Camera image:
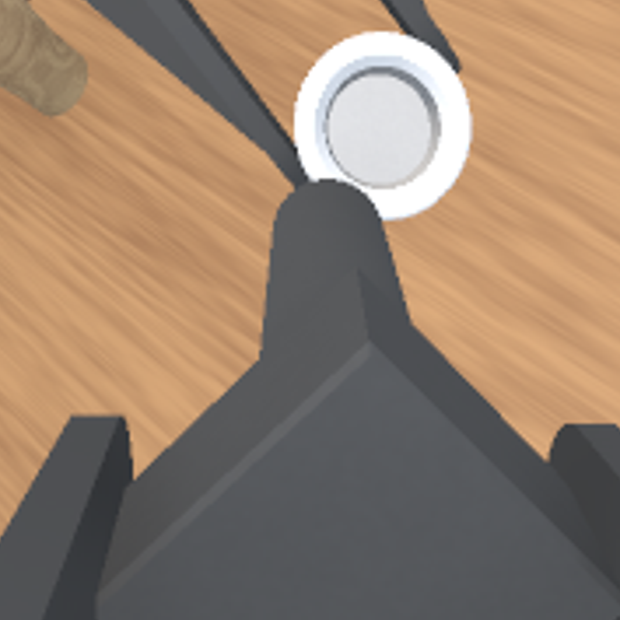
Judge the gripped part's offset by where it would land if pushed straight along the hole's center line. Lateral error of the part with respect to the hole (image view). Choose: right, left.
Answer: Left

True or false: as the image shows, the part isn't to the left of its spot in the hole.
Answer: False

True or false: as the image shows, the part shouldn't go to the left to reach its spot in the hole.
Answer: True

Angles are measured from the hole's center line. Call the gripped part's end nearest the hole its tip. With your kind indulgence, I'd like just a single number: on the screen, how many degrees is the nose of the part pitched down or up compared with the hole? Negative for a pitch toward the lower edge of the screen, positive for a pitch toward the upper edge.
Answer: +8°

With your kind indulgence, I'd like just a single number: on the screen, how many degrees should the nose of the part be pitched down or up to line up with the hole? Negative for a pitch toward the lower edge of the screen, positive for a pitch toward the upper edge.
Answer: -8°

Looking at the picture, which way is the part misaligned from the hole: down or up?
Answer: Down

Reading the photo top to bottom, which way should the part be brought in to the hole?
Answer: Toward the top

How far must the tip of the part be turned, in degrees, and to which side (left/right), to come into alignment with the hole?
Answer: 2 degrees, right

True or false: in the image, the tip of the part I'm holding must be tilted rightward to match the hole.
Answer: True

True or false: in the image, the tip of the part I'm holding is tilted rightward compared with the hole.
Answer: False
